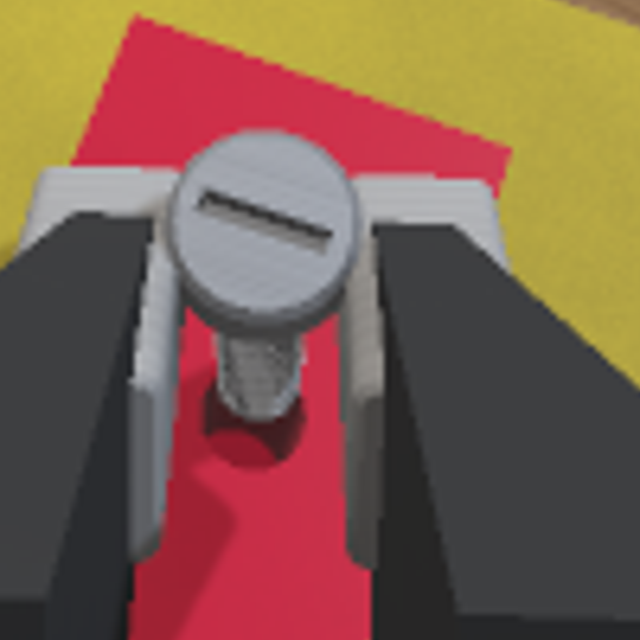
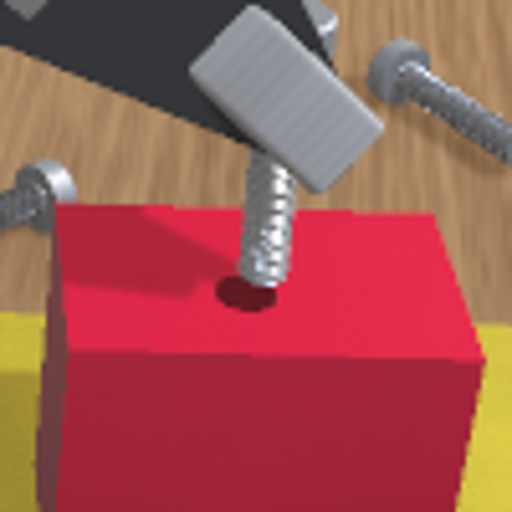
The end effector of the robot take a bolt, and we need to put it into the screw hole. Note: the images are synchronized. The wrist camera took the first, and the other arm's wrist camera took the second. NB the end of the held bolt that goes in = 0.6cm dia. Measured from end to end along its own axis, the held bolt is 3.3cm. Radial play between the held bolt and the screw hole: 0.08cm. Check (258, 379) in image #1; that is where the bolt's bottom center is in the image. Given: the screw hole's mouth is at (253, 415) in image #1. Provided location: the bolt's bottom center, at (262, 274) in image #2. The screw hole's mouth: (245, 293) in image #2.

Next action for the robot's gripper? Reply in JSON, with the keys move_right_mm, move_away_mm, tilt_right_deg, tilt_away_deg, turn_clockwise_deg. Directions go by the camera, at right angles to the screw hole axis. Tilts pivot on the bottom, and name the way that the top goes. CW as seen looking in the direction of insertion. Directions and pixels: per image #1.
{"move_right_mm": 0.4, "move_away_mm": -1.8, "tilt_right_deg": 4, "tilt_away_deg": 1, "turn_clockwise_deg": 0}
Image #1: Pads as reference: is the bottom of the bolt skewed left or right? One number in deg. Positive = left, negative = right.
0
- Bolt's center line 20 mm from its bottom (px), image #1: (261, 293)
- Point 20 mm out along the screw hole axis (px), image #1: (280, 335)
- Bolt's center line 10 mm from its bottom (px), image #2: (269, 199)
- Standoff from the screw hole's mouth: 2.5 mm
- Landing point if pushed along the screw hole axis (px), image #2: (260, 291)
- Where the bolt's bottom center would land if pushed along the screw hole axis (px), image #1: (255, 389)
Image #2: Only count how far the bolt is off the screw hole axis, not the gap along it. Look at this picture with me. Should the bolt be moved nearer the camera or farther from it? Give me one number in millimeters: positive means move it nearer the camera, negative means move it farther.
+0.8 mm
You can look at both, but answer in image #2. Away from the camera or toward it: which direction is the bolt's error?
Away from the camera.
